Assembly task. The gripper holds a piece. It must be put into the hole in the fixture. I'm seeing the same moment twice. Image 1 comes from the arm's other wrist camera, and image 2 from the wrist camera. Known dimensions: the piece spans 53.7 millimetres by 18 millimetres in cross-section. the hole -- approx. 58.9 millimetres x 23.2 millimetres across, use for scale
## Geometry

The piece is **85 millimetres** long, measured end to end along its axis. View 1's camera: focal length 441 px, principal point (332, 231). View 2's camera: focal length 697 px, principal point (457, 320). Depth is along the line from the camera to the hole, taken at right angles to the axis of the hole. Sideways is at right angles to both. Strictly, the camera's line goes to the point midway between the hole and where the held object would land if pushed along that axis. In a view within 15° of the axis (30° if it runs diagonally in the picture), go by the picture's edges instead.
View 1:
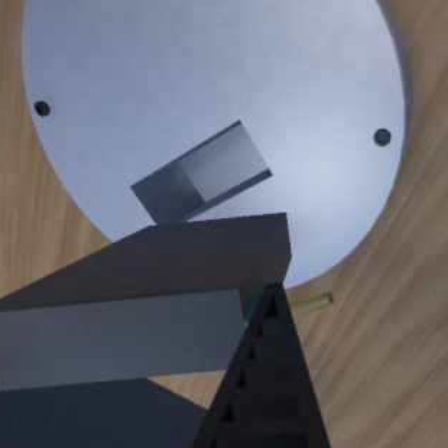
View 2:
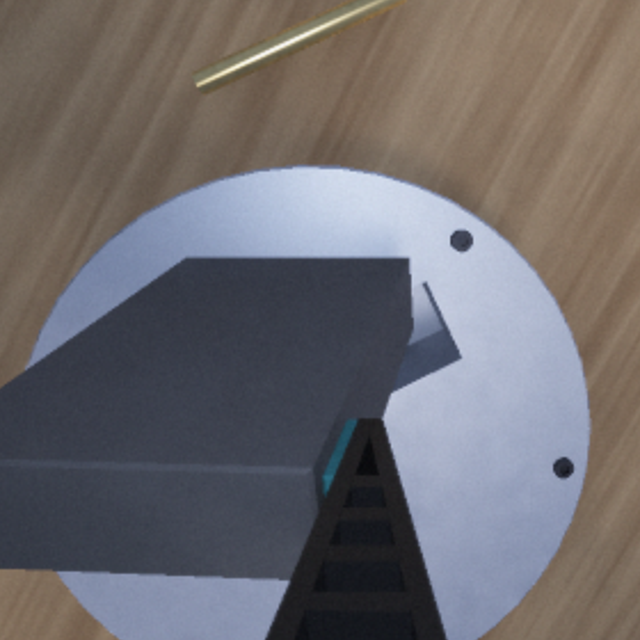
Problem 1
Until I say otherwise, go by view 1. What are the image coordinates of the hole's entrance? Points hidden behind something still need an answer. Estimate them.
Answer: (198, 181)
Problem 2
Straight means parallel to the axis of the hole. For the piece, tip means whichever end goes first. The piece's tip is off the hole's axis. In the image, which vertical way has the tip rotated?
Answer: Down
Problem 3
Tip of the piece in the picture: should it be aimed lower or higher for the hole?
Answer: higher
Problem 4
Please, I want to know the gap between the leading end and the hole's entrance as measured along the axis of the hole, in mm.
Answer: 8.0 mm
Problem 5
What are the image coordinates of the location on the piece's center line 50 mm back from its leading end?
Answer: (176, 283)
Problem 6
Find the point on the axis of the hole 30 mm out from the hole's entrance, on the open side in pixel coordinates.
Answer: (153, 209)
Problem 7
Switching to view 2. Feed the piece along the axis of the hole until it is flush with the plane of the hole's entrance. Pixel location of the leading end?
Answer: (303, 286)
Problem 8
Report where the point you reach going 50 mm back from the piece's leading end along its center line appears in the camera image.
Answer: (220, 392)
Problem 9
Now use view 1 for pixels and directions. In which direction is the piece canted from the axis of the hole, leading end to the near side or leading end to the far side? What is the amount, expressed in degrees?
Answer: Far side, 18°
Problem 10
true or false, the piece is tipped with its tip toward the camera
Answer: false
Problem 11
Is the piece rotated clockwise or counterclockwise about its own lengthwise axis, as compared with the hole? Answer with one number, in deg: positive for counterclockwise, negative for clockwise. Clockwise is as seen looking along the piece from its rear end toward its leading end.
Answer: -23
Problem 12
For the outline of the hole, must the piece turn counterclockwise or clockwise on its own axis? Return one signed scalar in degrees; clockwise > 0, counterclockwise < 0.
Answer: -23
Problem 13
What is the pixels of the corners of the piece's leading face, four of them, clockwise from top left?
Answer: (150, 226), (285, 213), (290, 255), (158, 268)
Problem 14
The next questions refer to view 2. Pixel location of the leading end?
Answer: (301, 291)
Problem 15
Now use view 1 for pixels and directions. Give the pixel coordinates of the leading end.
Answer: (221, 241)
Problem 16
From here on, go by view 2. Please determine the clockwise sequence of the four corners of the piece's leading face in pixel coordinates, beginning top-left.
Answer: (190, 258), (407, 258), (411, 324), (202, 322)
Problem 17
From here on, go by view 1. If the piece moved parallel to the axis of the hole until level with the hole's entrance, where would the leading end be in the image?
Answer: (229, 232)
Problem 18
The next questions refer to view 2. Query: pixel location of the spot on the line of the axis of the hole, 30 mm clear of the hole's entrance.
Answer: (342, 405)
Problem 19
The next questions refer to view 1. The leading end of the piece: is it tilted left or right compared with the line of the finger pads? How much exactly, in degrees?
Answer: Left, 3°
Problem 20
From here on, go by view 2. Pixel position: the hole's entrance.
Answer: (343, 369)
